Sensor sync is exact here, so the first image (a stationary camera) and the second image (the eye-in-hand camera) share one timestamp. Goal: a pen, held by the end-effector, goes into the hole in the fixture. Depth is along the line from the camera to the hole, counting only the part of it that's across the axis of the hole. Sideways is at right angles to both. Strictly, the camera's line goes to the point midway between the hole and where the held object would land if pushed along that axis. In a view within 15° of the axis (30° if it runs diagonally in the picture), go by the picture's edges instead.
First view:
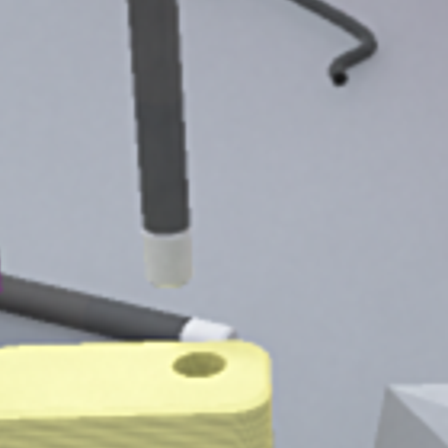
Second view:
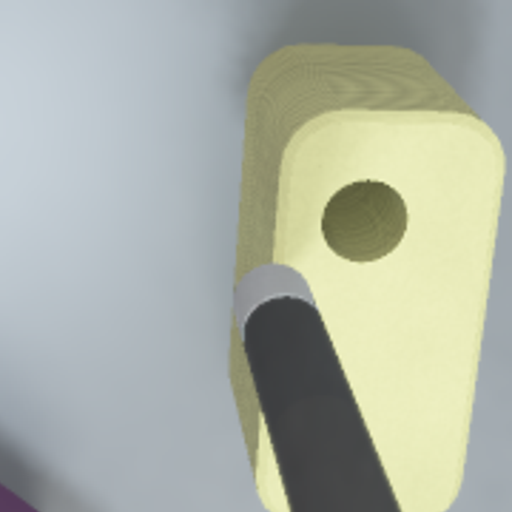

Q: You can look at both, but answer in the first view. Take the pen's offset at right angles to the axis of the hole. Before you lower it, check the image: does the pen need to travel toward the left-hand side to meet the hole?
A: No
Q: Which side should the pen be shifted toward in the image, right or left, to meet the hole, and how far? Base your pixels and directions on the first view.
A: Right, 5.0 mm
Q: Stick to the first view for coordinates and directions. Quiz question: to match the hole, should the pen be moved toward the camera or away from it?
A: Toward it
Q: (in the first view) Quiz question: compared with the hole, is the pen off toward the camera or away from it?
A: Away from it
